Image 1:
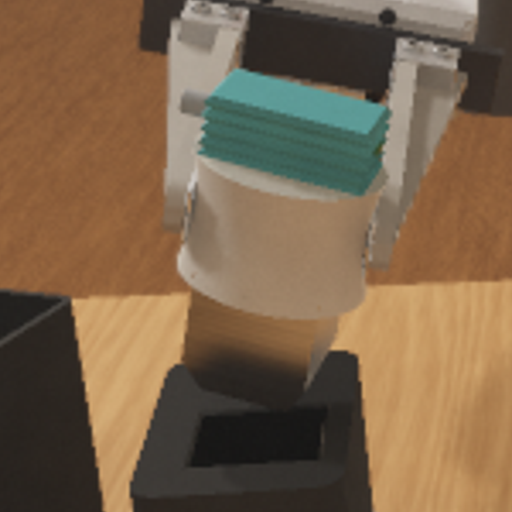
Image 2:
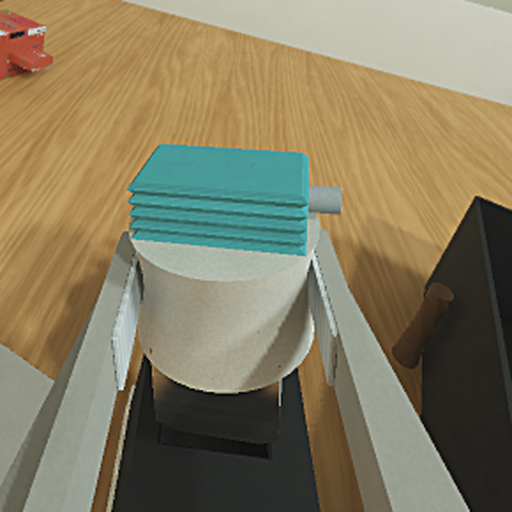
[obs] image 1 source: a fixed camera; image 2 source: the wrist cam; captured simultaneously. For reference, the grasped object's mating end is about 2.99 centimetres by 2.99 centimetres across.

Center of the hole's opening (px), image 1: [258, 434]
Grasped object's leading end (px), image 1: [255, 380]
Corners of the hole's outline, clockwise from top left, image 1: [202, 412], [325, 404], [317, 458], [187, 466]
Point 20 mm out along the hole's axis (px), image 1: [248, 356]
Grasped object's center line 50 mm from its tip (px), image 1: [286, 189]
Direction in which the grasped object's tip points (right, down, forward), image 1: [-0.17, 0.86, 0.48]
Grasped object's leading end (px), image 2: [226, 398]
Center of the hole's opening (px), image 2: [216, 393]
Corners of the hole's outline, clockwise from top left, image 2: [171, 339], [260, 355], [269, 456], [160, 440]
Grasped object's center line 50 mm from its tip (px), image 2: [224, 245]
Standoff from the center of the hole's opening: 10.3 mm
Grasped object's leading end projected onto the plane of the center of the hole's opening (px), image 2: [217, 422]
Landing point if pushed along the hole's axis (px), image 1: [259, 420]
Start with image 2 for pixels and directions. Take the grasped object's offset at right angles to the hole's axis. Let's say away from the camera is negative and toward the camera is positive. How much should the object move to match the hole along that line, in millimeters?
-7.6 mm
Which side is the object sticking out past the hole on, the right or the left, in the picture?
right
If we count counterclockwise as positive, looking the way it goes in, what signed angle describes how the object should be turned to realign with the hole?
11°
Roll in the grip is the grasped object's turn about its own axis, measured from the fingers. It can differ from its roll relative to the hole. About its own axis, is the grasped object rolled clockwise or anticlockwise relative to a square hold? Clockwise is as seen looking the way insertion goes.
Clockwise
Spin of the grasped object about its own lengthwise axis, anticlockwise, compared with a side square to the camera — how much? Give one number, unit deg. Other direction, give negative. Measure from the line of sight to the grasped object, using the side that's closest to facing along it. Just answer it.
-10
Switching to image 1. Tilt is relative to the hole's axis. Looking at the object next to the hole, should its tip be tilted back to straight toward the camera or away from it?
Its tip should be tilted back toward the camera.
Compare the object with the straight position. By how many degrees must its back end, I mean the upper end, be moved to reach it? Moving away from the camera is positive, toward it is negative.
+7°
